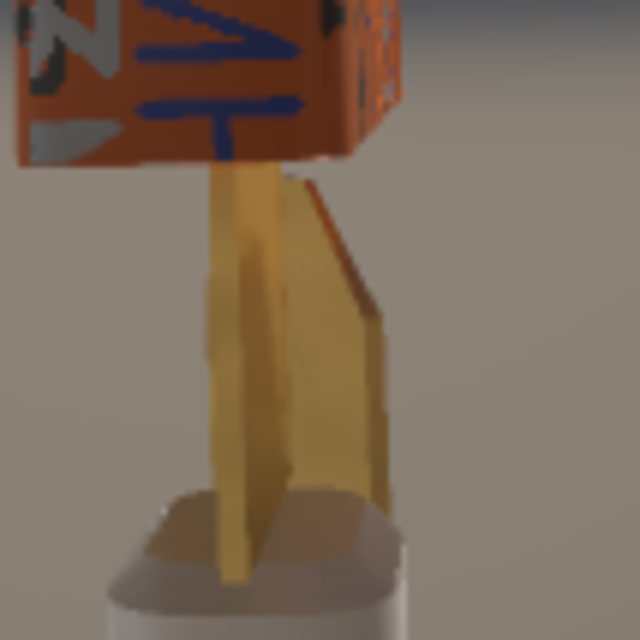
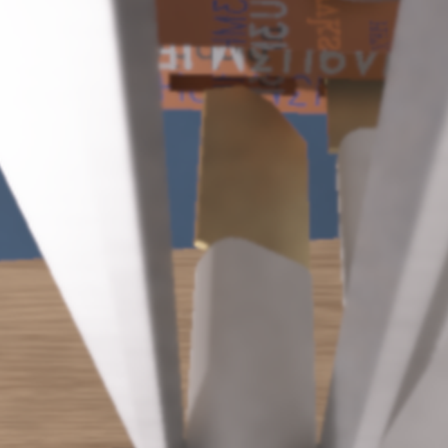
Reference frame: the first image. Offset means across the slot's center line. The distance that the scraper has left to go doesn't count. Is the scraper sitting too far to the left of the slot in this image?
Yes

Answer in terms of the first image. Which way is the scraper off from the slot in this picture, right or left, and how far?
Left, 1.0 mm

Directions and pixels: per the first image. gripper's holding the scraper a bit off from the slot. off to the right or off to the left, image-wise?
to the left

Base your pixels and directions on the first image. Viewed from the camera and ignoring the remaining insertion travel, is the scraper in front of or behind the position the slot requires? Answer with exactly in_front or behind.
in_front

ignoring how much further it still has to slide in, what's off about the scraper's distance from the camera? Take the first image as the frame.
it's too close
